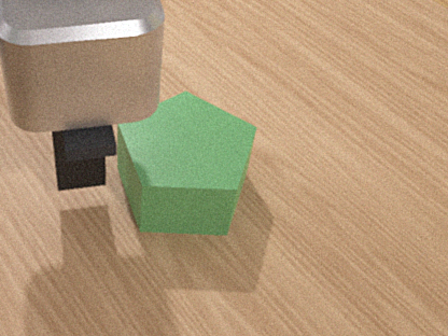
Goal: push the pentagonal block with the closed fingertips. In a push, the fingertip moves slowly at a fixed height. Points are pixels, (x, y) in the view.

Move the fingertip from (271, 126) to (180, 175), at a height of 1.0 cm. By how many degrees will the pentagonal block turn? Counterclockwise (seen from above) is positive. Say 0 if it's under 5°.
0
